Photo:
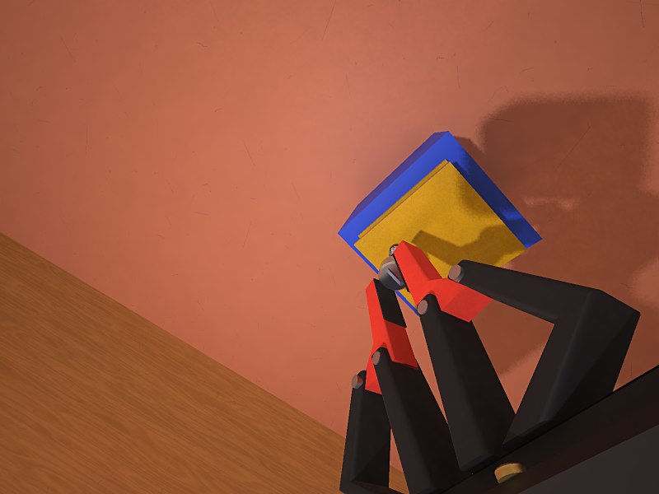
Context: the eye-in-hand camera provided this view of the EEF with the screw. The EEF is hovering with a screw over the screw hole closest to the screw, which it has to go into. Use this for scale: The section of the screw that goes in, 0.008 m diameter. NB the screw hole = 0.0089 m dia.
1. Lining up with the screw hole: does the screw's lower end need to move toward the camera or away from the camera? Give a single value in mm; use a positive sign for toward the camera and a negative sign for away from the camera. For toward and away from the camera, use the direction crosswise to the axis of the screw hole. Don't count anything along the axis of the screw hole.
-0.2
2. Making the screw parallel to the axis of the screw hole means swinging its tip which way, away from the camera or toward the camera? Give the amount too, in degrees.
0°
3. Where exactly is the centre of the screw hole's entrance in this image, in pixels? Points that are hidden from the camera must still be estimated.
(397, 250)
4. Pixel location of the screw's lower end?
(396, 252)
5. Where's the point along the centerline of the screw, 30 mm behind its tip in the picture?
(394, 276)
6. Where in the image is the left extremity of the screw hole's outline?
(389, 250)
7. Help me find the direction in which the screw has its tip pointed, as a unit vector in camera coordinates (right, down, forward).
[0.24, -0.37, 0.90]
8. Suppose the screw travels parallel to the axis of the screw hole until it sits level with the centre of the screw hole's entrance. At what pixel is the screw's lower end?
(396, 250)
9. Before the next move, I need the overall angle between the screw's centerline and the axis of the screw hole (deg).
0°
